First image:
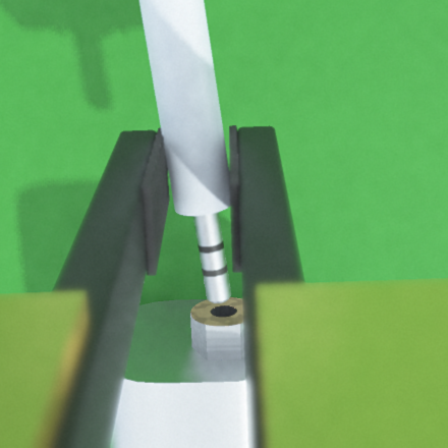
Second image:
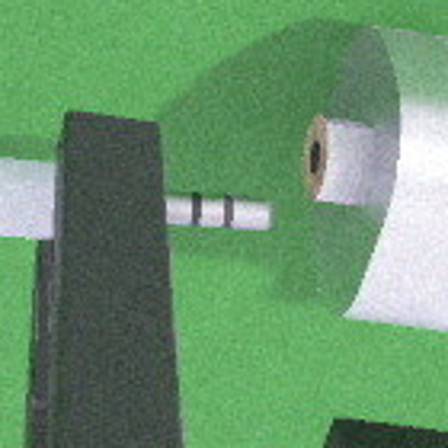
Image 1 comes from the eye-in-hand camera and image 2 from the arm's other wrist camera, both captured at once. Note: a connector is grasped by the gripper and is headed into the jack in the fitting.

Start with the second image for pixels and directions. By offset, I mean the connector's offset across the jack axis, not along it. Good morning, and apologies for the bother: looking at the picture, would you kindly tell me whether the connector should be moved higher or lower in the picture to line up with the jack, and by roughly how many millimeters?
Higher, by 7 mm
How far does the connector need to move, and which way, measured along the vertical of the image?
7 mm toward the top
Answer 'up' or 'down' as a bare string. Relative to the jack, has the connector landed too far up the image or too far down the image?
down
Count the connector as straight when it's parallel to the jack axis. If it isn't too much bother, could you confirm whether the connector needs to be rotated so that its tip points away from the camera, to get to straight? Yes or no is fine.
Yes
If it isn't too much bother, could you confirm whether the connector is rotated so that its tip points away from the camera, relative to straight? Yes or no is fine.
No
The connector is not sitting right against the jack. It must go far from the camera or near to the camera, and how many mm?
Far from the camera, by 8 mm.
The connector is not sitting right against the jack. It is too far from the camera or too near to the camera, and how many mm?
Too near to the camera, by 8 mm.
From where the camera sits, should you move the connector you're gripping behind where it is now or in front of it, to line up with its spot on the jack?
Behind
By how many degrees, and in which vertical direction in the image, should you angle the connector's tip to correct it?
5° down
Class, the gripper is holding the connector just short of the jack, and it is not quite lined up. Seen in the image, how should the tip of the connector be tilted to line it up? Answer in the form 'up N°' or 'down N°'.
down 5°
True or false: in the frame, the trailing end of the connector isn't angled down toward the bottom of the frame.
False
